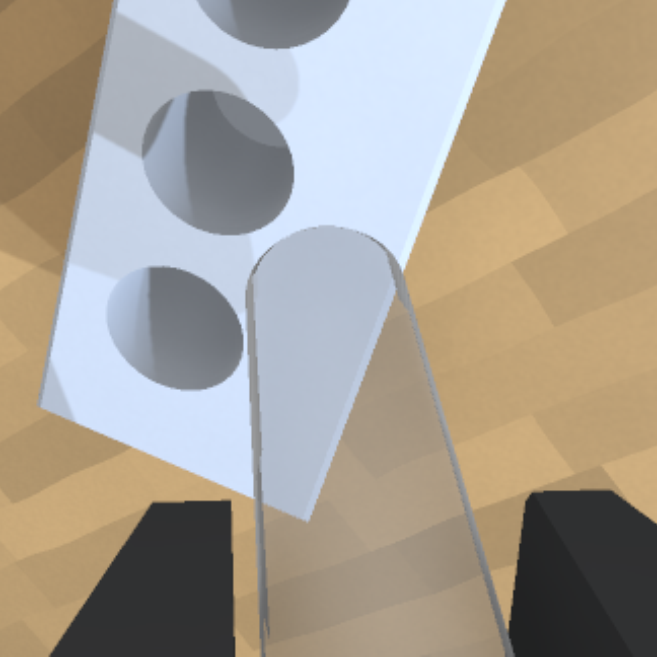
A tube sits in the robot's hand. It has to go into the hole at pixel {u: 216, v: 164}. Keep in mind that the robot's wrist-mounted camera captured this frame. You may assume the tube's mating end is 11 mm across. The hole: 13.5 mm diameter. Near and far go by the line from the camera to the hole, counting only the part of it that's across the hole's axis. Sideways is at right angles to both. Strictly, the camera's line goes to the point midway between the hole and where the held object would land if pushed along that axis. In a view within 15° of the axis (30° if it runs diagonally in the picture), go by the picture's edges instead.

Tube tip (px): (324, 287)
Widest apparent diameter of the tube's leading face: 143 px
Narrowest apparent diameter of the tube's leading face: 119 px
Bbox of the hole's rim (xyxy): [142, 90, 293, 235]
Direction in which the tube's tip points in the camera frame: [-0.02, -0.42, 0.91]
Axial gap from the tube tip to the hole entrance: 14 mm
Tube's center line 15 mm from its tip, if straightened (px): (263, 428)
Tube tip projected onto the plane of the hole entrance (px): (363, 195)
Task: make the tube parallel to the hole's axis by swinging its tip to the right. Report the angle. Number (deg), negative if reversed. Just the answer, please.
17
